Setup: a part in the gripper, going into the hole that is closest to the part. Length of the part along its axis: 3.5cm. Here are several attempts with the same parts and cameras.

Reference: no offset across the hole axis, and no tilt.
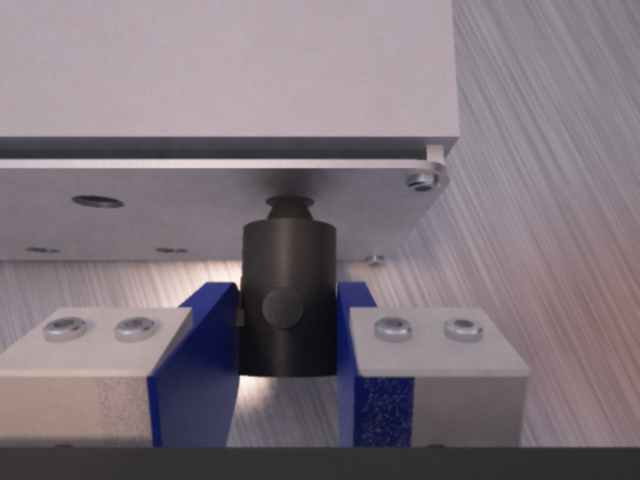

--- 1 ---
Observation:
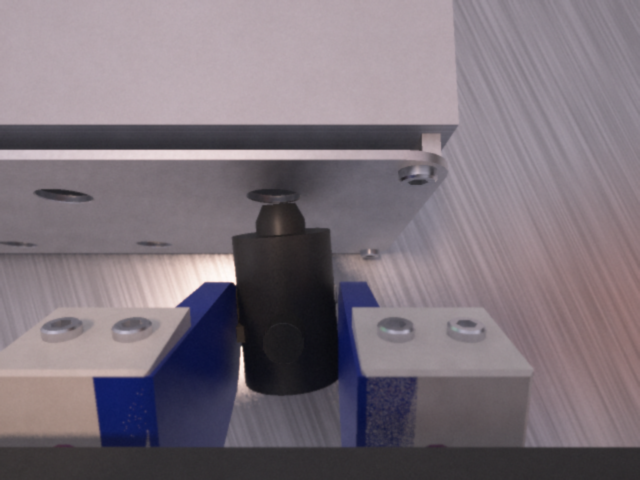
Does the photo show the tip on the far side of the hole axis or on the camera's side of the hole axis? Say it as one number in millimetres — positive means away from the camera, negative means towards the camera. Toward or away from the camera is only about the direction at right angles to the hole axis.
1.5

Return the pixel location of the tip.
(278, 204)

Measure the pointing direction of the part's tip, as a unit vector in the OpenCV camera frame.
[-0.08, -0.99, -0.09]

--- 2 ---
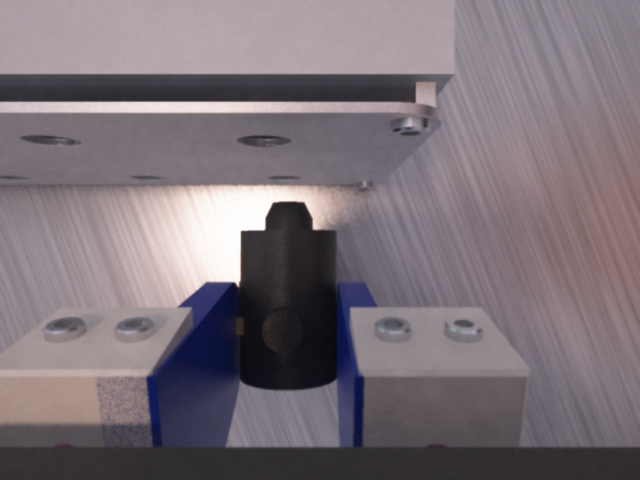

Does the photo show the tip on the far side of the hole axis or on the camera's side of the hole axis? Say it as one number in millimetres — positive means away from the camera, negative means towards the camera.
5.4

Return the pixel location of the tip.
(288, 202)

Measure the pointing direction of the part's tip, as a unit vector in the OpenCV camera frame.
[0.00, -1.00, 0.01]

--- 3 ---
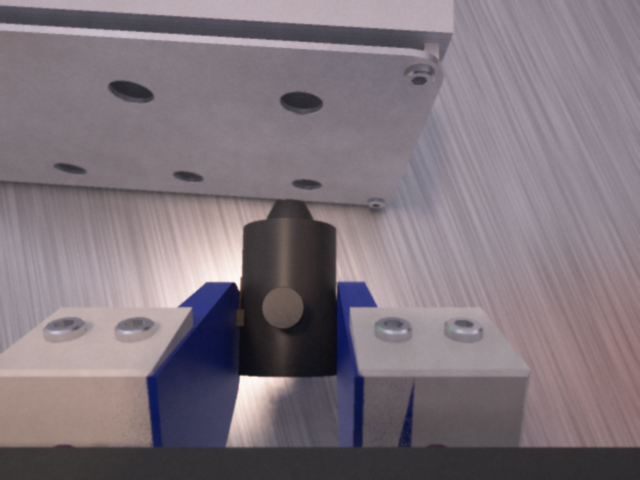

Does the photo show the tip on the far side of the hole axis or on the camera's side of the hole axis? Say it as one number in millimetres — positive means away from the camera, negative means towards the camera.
-6.0

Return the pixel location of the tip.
(290, 203)

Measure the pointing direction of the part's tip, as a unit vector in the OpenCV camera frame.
[0.00, -0.98, 0.21]

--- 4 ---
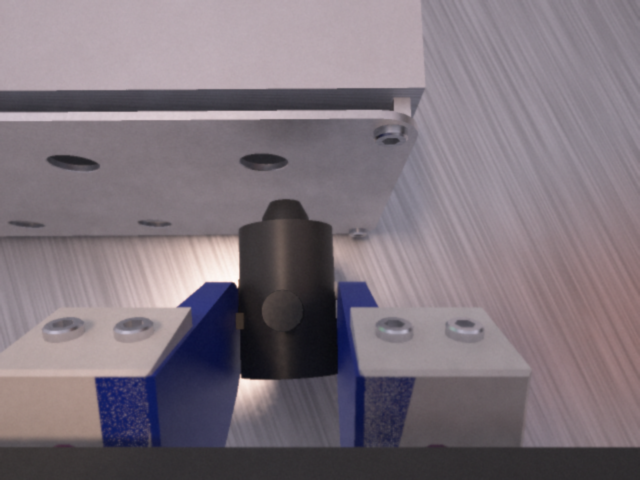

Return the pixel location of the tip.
(284, 203)

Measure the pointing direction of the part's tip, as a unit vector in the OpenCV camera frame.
[-0.04, -0.98, 0.18]

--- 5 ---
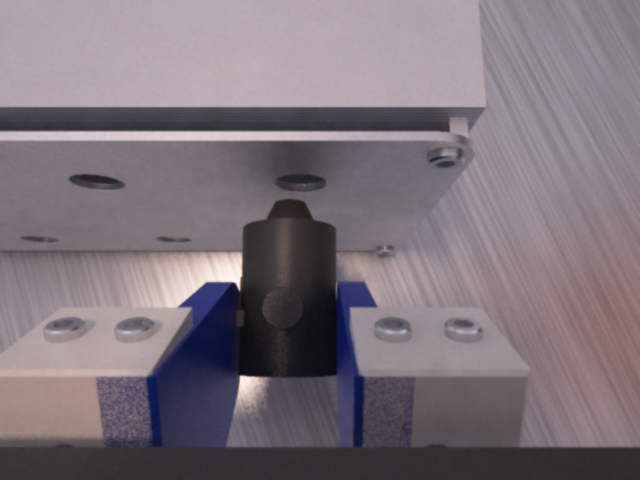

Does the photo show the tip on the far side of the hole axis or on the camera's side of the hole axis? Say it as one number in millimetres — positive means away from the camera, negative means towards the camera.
6.9

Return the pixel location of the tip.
(290, 203)

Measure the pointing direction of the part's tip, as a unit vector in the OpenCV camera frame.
[0.00, -0.98, 0.21]

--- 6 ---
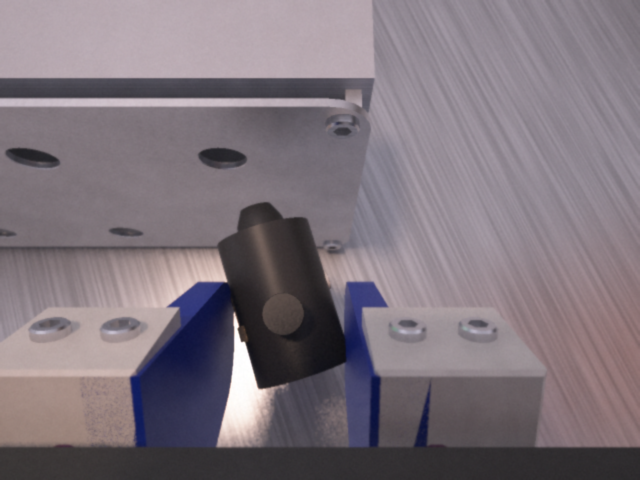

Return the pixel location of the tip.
(255, 207)

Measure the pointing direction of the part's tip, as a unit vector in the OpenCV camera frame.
[-0.30, -0.94, 0.15]

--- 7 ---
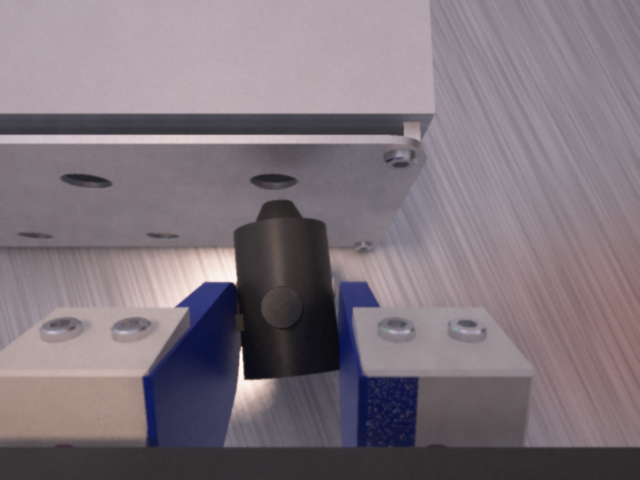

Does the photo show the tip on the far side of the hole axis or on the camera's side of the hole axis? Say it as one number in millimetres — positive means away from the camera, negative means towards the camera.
-1.6

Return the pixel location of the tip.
(277, 204)

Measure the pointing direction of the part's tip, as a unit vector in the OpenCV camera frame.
[-0.11, -0.97, 0.21]
